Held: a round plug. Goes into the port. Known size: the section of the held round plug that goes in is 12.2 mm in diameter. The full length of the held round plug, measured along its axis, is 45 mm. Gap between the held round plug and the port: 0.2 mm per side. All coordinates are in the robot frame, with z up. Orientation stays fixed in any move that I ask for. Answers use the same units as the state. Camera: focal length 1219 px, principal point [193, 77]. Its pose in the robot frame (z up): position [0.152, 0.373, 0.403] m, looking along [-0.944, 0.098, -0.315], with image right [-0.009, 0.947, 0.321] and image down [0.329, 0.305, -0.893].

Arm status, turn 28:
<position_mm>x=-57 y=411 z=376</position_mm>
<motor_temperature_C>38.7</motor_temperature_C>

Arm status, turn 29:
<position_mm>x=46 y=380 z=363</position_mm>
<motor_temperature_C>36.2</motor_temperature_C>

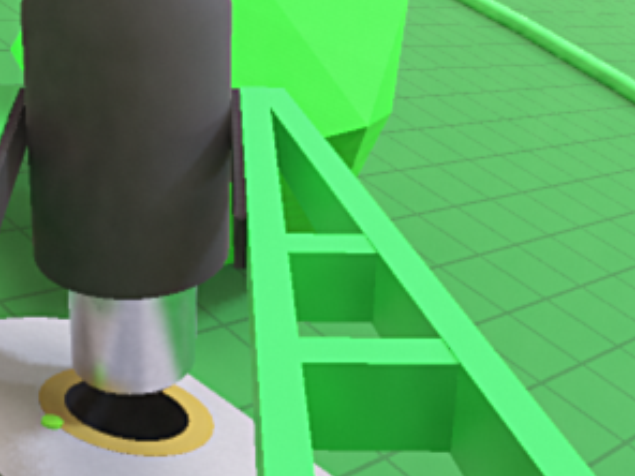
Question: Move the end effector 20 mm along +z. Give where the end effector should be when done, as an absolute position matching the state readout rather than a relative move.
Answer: x=46 y=380 z=383

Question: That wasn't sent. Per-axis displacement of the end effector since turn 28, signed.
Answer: x=103 y=-31 z=-13

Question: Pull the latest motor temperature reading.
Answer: 36.2 C
